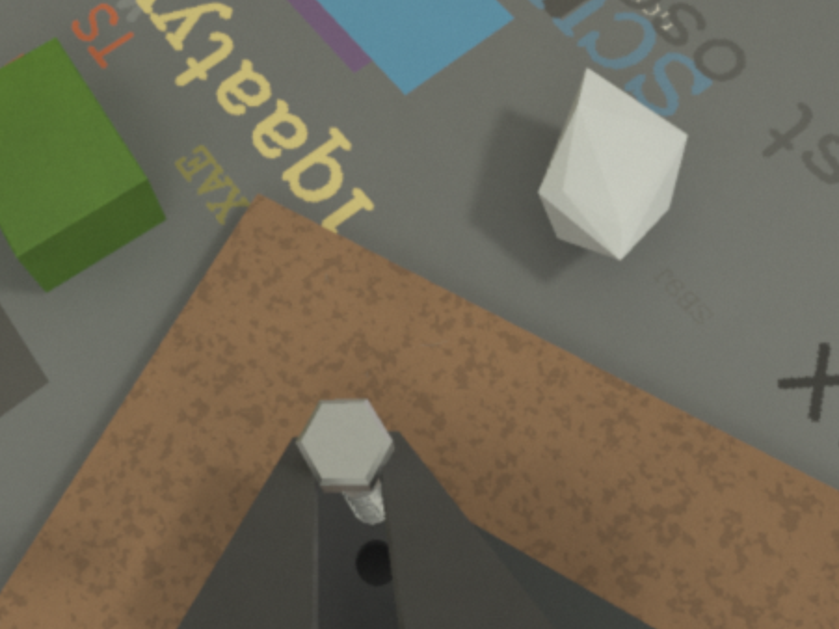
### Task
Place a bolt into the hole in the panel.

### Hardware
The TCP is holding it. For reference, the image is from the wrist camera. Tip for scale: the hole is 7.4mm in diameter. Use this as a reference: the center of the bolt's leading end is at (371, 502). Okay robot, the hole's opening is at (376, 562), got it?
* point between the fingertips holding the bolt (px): (346, 449)
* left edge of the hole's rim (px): (355, 562)
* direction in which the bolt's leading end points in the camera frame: [0.14, 0.46, 0.88]
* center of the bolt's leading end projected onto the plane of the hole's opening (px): (375, 536)
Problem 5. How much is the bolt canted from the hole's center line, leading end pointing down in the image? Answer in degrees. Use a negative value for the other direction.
0
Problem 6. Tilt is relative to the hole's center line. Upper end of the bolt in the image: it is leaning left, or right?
left
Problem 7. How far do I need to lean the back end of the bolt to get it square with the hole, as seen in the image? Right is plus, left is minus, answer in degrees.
3°
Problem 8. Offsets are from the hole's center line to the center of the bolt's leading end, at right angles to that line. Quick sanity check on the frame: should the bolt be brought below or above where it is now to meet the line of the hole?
Below
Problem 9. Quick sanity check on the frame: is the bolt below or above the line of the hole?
Above
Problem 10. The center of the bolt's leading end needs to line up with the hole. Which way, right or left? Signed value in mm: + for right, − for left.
0.1
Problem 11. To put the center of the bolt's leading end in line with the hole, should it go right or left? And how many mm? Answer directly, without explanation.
right, 0.1 mm
